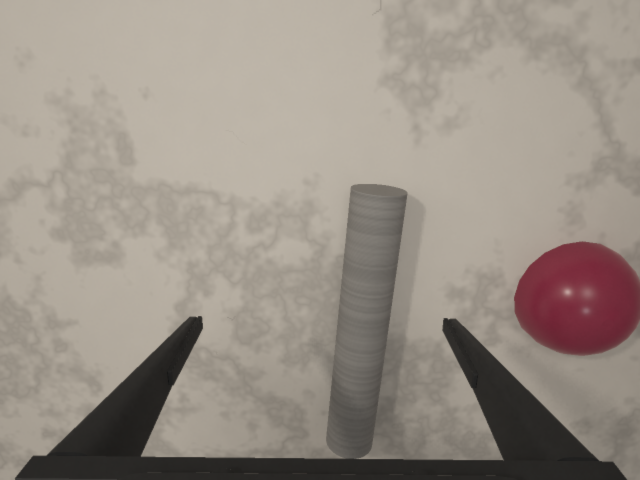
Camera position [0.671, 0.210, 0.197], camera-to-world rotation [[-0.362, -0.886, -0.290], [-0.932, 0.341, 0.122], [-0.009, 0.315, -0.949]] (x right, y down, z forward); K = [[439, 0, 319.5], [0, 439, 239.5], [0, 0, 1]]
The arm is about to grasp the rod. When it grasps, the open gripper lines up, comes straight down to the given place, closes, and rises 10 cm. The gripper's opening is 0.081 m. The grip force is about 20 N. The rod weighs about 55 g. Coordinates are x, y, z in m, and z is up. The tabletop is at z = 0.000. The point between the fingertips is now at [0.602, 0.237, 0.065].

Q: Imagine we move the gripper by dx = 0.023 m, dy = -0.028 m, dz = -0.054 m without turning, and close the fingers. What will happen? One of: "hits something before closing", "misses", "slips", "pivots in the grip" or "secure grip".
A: secure grip
